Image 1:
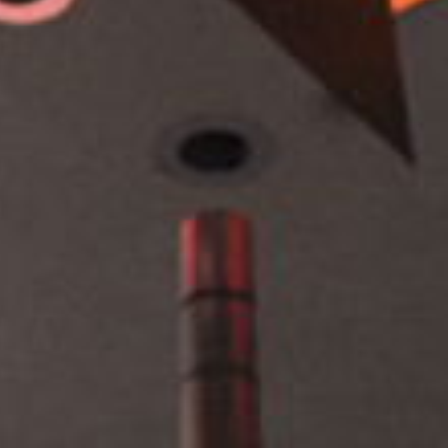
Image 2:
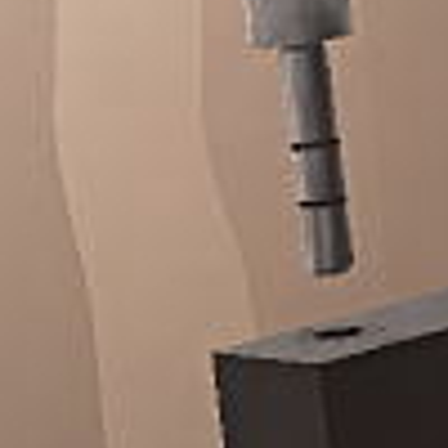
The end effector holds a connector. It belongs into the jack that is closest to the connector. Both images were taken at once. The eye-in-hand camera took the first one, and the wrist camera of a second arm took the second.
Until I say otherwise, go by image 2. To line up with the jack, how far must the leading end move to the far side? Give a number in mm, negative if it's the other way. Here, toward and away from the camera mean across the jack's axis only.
0.0

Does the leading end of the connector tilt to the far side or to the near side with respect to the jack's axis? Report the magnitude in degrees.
0 degrees

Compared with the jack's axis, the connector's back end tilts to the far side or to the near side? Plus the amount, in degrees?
0 degrees

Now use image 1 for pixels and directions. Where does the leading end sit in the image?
(216, 222)

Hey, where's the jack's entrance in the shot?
(215, 151)

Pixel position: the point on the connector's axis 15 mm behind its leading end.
(219, 365)

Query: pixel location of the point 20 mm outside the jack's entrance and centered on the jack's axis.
(218, 334)

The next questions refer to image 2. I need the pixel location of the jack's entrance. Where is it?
(338, 333)

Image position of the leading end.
(331, 273)

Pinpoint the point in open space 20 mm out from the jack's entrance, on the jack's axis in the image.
(320, 182)

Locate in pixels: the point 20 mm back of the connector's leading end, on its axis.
(311, 119)

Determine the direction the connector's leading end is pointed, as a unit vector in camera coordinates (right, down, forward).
[0.15, 0.95, 0.27]

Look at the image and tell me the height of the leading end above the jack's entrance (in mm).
8.1

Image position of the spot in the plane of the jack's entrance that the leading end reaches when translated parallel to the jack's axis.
(338, 334)

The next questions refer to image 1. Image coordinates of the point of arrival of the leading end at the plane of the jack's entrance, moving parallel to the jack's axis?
(215, 151)

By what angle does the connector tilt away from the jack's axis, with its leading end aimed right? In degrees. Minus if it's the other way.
0
